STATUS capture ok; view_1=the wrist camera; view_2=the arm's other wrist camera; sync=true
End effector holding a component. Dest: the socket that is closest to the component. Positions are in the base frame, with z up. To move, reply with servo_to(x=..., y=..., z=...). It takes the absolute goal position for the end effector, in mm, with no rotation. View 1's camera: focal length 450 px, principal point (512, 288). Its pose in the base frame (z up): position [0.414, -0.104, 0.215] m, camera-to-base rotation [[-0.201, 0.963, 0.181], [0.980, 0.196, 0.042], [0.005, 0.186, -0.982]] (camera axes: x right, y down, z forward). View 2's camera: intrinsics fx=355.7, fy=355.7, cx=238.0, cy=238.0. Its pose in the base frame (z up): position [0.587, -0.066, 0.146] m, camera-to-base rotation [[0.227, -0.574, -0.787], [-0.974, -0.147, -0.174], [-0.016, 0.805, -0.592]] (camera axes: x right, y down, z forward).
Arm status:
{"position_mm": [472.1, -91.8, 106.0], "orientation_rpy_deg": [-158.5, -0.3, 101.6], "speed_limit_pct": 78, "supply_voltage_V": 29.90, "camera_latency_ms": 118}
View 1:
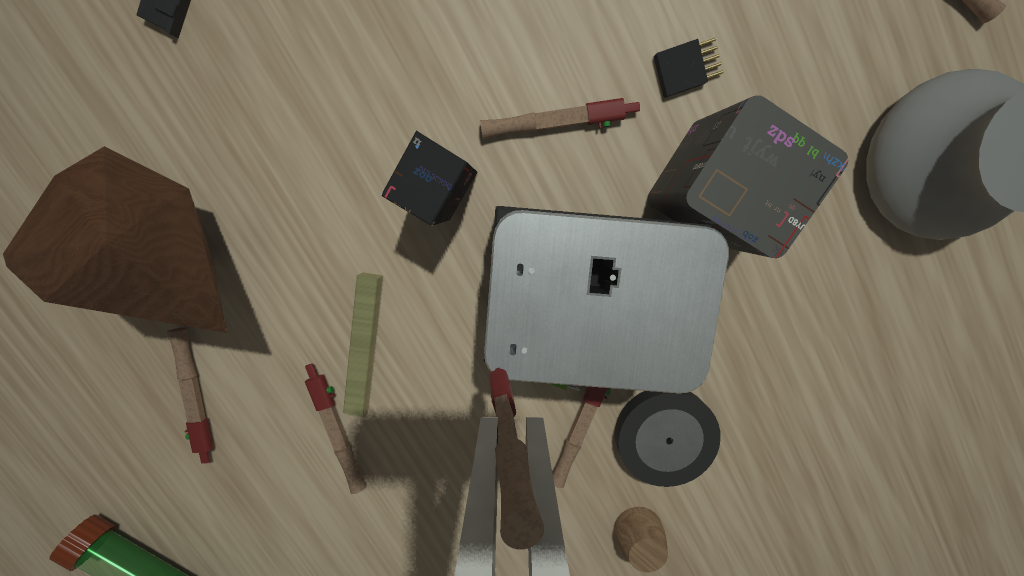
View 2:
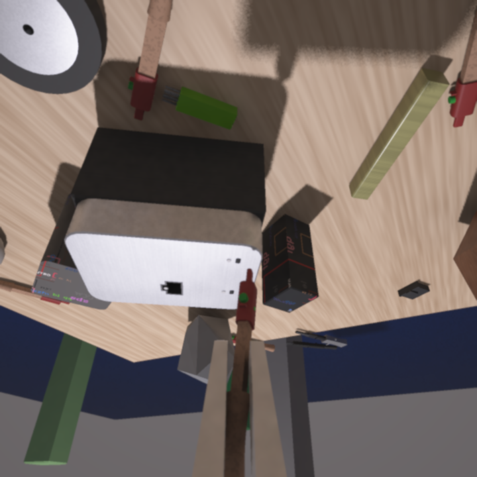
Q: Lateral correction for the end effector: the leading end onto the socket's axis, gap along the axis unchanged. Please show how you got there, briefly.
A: Now at [472.1, -91.8, 106.0]
Move by [-6.3, 3.6, 0.0]
x: 472.1 - 6.3 = 465.8
y: -91.8 + 3.6 = -88.2
z: 106.0 + 0.0 = 106.0
=> servo_to(x=465.8, y=-88.2, z=106.0)
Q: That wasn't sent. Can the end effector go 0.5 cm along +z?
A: servo_to(x=472.1, y=-91.8, z=111.0)
